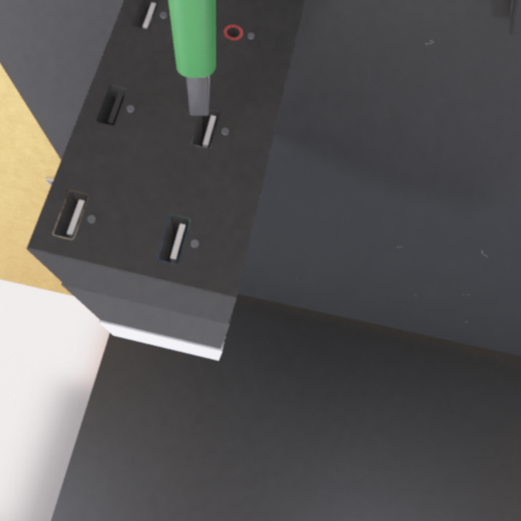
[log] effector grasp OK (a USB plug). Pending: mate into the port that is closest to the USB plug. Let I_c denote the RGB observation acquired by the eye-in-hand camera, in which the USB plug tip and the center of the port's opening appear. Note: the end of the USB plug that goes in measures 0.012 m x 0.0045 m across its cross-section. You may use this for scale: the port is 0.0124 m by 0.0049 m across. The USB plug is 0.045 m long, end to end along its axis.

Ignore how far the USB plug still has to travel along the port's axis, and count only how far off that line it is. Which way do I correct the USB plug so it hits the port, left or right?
right
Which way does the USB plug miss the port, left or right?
left
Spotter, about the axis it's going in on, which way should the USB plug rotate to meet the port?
Clockwise
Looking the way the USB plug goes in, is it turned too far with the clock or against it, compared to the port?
Against it
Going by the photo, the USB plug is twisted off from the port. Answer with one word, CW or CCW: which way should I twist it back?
CW
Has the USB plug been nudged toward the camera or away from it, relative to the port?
Toward it
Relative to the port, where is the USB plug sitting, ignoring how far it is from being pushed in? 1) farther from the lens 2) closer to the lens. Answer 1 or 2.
2
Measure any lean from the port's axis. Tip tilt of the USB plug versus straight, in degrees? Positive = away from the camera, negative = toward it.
-3.7°
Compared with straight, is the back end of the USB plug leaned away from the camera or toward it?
Away from the camera
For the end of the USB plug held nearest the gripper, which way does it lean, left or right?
left
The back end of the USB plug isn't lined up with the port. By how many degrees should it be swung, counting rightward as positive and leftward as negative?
+3.3°
